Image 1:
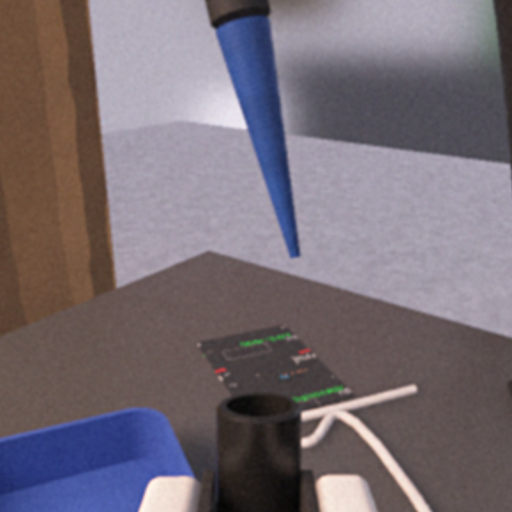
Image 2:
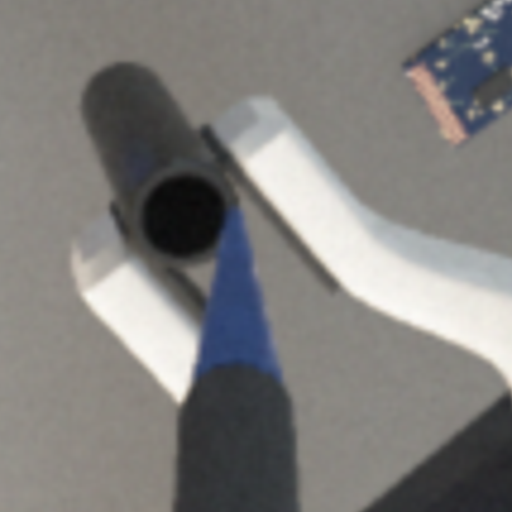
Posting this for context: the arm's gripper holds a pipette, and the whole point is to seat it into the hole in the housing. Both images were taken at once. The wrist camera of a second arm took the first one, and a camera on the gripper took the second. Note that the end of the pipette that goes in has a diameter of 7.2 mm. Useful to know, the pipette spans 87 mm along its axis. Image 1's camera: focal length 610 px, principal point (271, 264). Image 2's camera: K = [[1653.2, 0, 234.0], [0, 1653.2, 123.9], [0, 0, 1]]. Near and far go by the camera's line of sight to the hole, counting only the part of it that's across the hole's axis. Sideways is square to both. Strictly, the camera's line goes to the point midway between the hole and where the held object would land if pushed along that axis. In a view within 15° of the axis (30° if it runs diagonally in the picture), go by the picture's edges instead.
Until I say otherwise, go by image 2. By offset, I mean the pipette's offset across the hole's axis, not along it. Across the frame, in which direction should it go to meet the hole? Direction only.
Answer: left
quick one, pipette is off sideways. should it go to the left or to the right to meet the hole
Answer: to the left
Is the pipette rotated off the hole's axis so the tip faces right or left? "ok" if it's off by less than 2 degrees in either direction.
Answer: right
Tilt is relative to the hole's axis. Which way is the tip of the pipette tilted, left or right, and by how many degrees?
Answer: Right, 13 degrees
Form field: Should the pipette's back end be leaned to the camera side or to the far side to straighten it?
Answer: The back end should be leaned 2° to the camera side.
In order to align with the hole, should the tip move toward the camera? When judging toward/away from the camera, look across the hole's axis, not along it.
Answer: no
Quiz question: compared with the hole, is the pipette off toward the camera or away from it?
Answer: Toward it
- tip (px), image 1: (295, 257)
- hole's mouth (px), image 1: (259, 404)
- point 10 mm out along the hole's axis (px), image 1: (259, 329)
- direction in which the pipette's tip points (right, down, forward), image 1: [0.23, 0.97, 0.11]
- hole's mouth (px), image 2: (184, 216)
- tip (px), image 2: (235, 215)
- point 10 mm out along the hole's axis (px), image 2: (201, 248)
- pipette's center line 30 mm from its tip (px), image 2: (236, 405)
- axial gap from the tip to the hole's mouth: 18.9 mm
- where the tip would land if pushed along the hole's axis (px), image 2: (198, 157)
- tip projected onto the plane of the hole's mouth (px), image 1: (293, 395)
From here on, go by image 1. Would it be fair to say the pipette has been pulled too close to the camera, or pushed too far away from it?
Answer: pushed
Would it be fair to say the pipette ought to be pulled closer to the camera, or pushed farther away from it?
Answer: pulled
